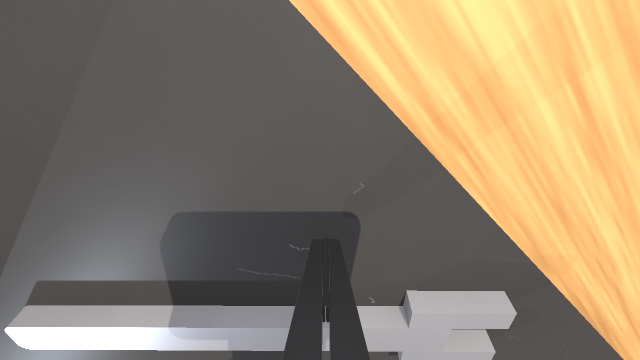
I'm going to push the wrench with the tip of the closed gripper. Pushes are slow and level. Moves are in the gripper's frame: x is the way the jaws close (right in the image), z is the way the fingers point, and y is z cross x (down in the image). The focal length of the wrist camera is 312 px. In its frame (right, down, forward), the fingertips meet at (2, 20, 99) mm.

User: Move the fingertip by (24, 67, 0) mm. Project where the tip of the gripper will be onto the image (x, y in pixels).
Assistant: (381, 355)

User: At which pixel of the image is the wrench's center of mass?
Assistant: (277, 328)

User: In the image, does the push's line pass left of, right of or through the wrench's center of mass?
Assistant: Right of it

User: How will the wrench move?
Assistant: It slides, and turns clockwise by about 15° (seen from above).

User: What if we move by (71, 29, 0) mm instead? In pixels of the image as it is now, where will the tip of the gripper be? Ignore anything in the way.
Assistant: (520, 302)
